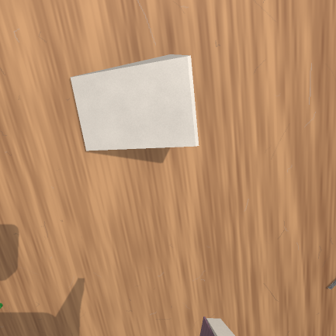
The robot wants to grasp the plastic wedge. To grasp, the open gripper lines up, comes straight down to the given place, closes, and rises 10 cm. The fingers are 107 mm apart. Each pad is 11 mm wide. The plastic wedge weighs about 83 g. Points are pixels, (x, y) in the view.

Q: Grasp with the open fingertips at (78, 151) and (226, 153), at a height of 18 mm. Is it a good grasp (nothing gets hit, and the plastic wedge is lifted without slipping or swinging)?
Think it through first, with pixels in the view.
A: Way in: clear.
The fingers overlap it by 7 mm from their tips.
They meet a corner or a slope.
That's too steep for friction to hold.
Answer: No
